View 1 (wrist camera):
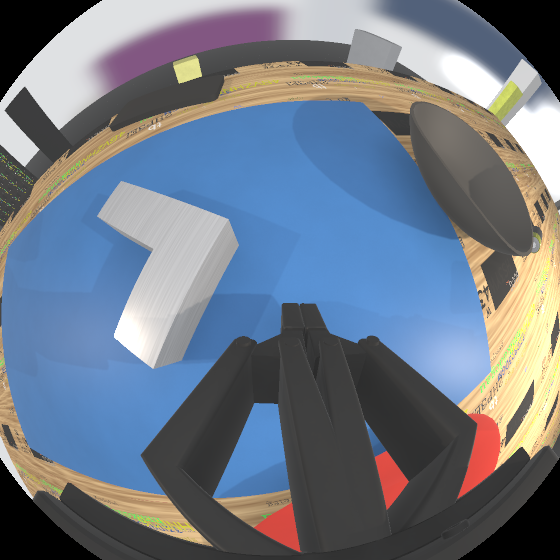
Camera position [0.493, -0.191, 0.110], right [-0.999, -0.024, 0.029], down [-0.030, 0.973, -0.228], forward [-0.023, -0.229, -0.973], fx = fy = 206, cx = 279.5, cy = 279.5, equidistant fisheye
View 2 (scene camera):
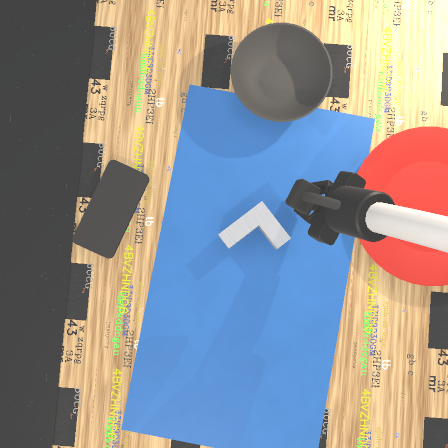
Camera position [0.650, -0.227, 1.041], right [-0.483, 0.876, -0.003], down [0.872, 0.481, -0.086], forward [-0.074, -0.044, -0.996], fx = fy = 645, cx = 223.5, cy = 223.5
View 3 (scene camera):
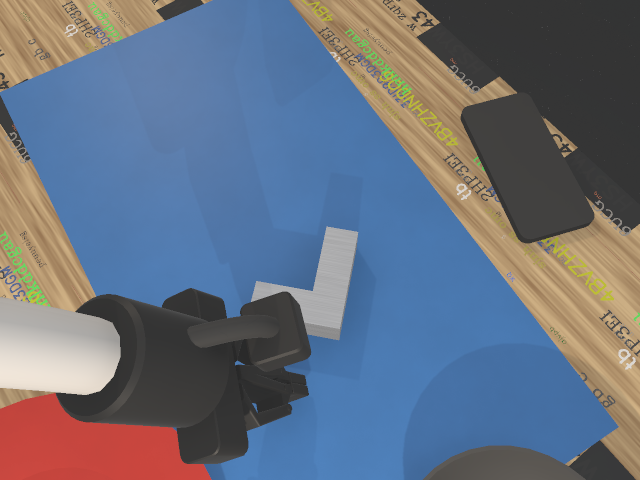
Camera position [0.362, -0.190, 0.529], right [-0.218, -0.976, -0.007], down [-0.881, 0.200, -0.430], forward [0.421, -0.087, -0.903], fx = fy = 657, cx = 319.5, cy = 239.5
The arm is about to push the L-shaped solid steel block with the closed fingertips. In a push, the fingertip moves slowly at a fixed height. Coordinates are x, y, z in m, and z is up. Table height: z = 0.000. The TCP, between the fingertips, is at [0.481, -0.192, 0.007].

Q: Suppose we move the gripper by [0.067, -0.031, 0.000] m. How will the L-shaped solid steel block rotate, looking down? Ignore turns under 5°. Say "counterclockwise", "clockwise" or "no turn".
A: no turn
